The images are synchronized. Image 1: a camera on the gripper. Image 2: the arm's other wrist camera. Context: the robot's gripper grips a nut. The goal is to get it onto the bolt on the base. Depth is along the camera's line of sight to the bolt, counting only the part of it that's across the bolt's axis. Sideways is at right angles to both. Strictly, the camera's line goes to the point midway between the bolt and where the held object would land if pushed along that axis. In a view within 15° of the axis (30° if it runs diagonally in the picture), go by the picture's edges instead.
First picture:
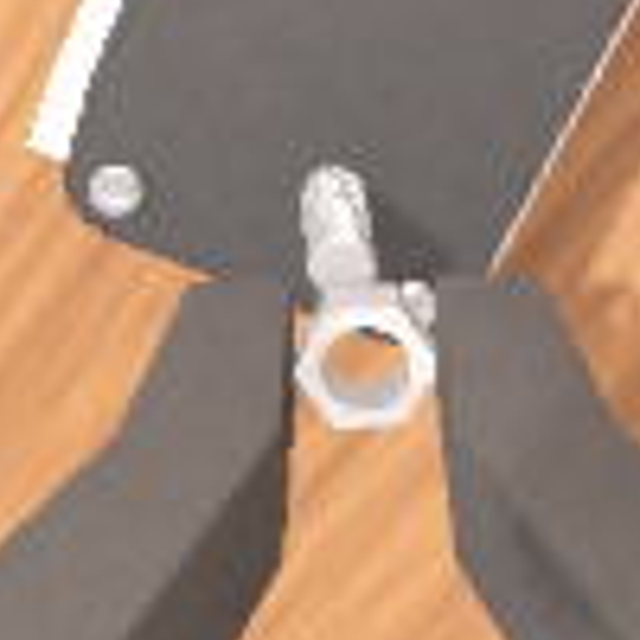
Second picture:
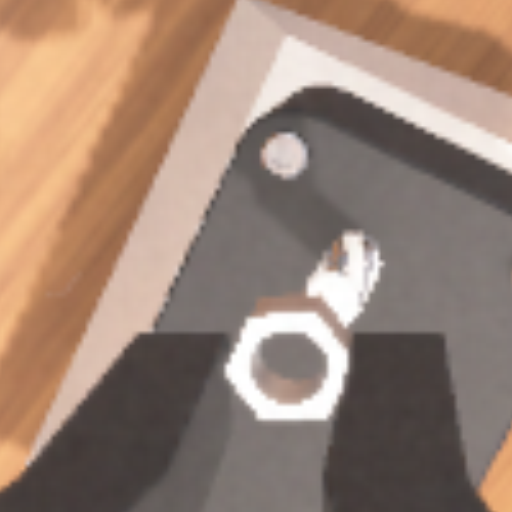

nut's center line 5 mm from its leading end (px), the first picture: (366, 368)
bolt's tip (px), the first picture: (342, 270)
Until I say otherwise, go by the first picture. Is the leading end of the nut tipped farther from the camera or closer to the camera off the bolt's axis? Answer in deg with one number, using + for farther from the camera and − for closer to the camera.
5
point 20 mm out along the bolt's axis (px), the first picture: (356, 383)
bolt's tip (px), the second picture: (331, 301)
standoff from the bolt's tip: 13.5 mm
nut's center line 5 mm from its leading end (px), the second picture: (289, 367)
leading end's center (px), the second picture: (296, 344)
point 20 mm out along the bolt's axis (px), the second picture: (295, 368)
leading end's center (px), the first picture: (365, 342)
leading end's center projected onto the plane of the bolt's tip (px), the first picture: (355, 269)
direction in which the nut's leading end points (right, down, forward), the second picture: [0.00, -0.21, 0.98]
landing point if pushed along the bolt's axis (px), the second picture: (320, 301)
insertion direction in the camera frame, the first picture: [-0.08, -0.38, 0.92]
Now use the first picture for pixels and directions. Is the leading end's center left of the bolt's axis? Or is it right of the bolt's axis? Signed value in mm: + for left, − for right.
-1.1
